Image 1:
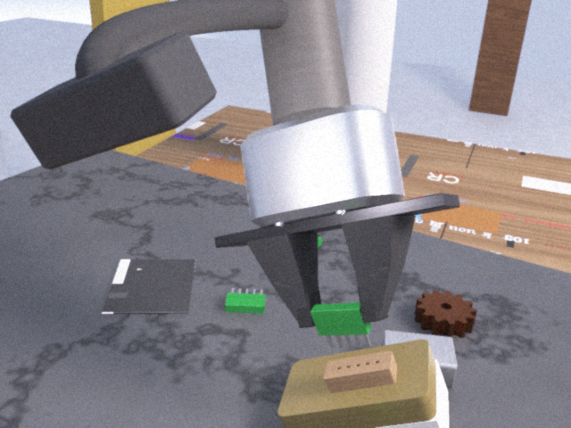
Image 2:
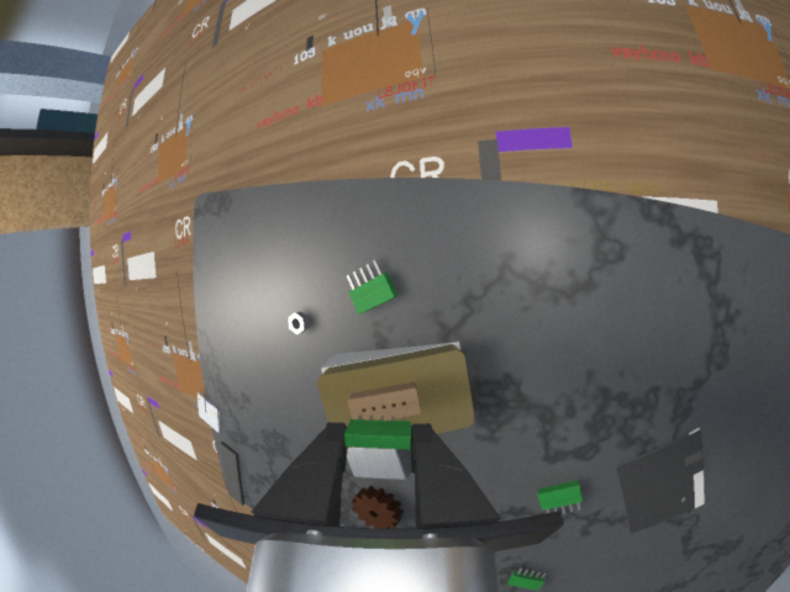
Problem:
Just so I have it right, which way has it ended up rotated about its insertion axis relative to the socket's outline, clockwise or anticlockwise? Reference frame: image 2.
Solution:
Clockwise

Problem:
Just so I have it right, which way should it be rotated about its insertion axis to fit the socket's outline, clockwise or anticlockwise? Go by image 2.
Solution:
Anticlockwise
